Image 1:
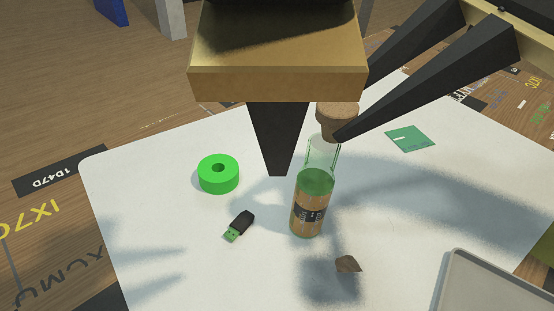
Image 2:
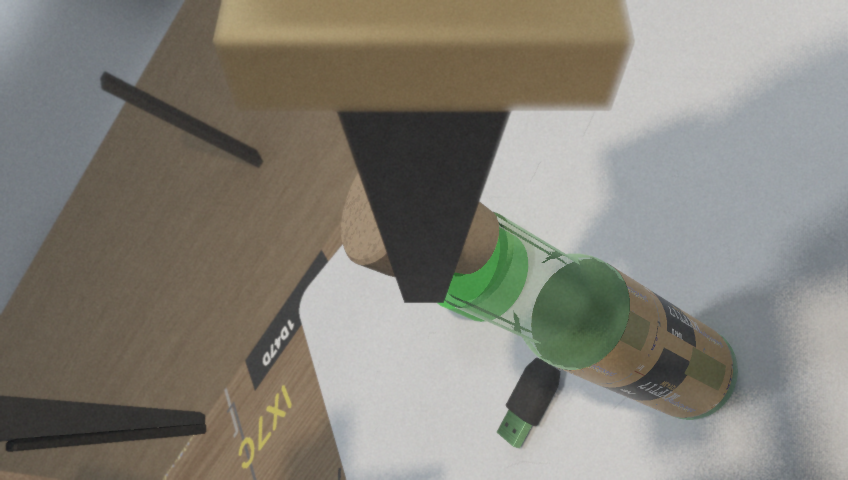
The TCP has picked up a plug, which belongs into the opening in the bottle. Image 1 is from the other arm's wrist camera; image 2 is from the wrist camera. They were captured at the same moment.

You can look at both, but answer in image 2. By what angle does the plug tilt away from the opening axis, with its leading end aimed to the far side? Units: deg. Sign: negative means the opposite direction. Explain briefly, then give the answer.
If it were straight, the plug would be seen about 49° from end-on
It's seen about 53° from end-on
Its tail end leans 53 - 49 = 4° to the far side, so its leading end points to the near side
Answer: -4
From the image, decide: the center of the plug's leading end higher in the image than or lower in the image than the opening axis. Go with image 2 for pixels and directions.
Higher
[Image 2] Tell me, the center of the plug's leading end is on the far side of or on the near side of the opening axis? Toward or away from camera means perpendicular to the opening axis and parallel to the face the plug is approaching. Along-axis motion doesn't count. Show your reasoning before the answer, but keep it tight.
Image 2: leading end at (474, 240), opening at (473, 258)
Image 1: leading end at (332, 136), opening at (324, 142)
Let g be the gap along the axis, d the offset away from image 2's camera, and s the offset downward in image 2
s ≈ -4.1 mm
In image 2 it looks 1.9 mm out along the axis: 0.75 g + 0.66 d + 0.01 s = 1.9
In image 1 it looks 5.1 mm across the axis (right is positive): -0.95 d - 0.31 s = 5.1
Solving: g = 6.1 mm, d = -4.0 mm
Answer: Near side
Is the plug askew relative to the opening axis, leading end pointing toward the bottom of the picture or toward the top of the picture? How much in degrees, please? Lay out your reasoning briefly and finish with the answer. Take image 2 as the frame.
Leading end at (474, 240)
10 mm back along its center line: (444, 227)
If it were straight, that would be at (447, 226)
The difference has a component of 2.6 px toward the bottom of the picture
At about 4.1 px/mm, that's 2.6 / 4.1 = 0.6 mm
Its tail end leans asin(0.6 / 10) = 3° that way, so its leading end points toward the top of the picture
Answer: 3° up
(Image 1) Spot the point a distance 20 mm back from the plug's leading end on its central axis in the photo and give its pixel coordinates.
(335, 116)
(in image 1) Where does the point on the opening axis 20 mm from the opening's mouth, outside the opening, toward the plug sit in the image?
(329, 123)
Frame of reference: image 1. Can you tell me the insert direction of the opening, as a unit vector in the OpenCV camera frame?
[-0.07, 0.72, 0.69]
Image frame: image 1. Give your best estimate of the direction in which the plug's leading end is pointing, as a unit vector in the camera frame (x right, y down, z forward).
[0.01, 0.70, 0.71]
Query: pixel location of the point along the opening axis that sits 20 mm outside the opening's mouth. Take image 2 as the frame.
(419, 230)
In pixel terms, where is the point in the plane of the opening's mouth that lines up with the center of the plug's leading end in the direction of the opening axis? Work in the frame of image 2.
(490, 249)
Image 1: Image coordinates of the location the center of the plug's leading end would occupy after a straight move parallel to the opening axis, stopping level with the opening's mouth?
(331, 142)
